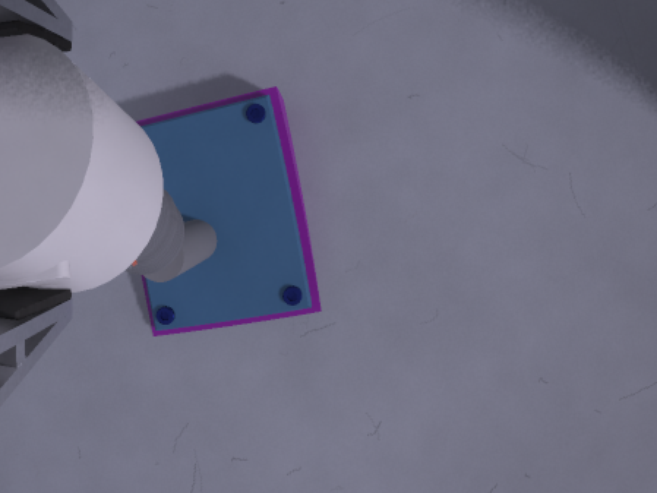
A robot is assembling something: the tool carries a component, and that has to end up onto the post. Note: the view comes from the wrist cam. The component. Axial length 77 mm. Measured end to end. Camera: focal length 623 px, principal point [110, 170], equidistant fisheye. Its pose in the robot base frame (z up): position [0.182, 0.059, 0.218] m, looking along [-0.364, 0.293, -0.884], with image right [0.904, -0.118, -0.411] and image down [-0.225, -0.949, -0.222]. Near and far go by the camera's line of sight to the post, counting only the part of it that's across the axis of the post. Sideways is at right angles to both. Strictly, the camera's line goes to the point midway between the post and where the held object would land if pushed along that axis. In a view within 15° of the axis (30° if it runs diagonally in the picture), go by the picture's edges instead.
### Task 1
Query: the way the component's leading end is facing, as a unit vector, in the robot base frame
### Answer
[-0.04, -0.03, -1.00]
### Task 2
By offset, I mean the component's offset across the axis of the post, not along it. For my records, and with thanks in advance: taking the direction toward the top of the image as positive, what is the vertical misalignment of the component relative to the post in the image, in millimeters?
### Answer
+7.3 mm
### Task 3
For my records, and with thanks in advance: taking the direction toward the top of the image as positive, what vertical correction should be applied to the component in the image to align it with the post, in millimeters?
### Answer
-7.3 mm
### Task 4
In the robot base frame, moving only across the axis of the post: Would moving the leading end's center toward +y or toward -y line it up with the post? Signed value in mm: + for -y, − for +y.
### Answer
7.4
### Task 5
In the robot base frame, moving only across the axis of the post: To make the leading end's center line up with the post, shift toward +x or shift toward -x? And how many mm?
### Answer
1.7 mm -x
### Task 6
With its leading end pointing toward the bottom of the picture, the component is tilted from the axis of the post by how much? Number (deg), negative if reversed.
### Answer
14
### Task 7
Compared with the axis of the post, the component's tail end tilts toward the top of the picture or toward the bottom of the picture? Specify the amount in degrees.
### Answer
14° up
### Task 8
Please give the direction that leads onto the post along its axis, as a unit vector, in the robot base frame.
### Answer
[0.00, 0.23, -0.97]
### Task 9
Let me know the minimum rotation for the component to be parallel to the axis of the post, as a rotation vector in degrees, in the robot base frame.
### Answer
[15, -3, -1]
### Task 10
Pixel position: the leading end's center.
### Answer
[144, 233]
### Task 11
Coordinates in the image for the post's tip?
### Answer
[159, 256]
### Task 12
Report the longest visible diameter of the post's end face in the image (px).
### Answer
52
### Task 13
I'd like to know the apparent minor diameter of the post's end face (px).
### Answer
49
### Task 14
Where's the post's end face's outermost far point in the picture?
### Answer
[136, 264]
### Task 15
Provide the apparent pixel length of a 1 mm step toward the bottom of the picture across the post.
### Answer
3.5
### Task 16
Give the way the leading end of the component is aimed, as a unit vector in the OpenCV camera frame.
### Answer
[0.37, 0.26, 0.89]
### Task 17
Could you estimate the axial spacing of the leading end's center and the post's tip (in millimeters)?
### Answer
12.5
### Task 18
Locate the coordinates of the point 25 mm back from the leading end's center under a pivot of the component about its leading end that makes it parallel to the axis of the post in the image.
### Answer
[108, 243]
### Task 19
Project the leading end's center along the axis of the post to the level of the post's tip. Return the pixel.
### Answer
[158, 229]
